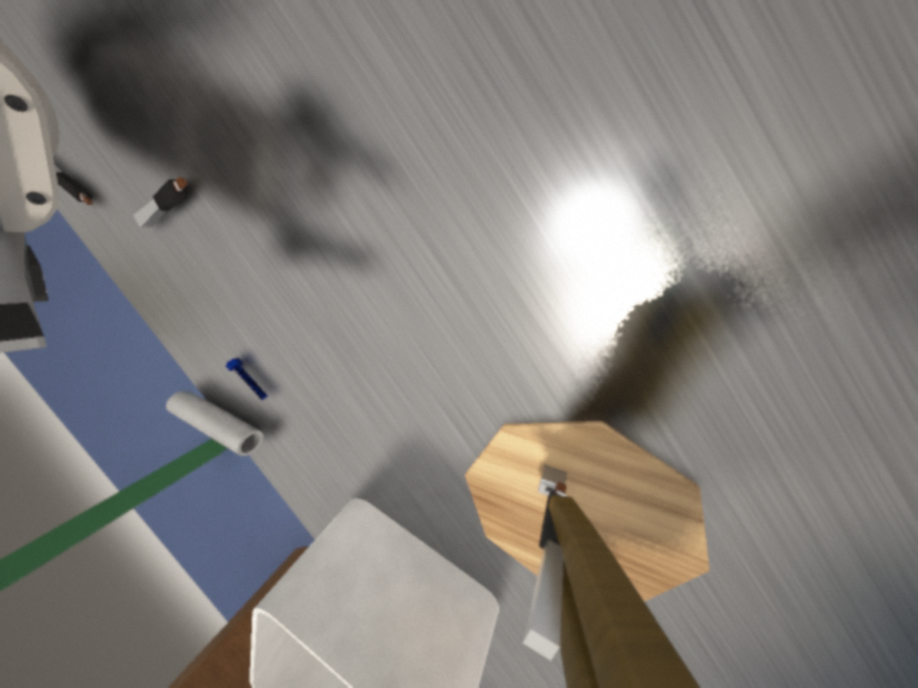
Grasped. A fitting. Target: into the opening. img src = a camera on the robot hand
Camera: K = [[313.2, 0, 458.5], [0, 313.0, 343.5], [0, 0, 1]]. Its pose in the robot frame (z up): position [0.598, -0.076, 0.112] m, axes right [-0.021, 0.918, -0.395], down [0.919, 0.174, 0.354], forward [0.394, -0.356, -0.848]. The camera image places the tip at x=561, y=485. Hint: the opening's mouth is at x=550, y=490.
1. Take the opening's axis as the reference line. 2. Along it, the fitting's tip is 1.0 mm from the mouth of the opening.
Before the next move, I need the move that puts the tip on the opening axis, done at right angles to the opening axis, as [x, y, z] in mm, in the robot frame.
[5.4, -3.6, 0.0]

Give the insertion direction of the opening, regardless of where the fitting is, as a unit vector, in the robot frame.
[0.00, 0.00, -1.00]

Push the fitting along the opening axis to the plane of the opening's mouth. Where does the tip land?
x=562, y=483

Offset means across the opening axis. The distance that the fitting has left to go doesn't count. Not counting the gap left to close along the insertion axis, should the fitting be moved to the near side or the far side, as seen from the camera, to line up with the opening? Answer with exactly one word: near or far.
far

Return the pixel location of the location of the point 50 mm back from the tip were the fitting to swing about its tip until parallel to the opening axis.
x=538, y=629

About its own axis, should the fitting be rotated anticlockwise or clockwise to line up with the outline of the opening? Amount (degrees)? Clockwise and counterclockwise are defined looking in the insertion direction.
Can't tell exactly from this view: probably between 2 deg anticlockwise and 45 deg anticlockwise. I'd look again from closer, or from another side.

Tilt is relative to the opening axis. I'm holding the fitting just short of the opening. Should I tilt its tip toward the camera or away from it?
Toward the camera.

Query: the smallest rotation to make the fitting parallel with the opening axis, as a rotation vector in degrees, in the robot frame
[1, 4, 0]

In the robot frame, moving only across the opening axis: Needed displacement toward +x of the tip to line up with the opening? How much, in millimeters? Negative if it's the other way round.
5.4

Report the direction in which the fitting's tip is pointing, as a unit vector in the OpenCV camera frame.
[0.38, -0.29, 0.88]

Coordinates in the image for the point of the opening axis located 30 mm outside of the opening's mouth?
x=537, y=560

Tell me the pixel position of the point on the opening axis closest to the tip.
x=550, y=492
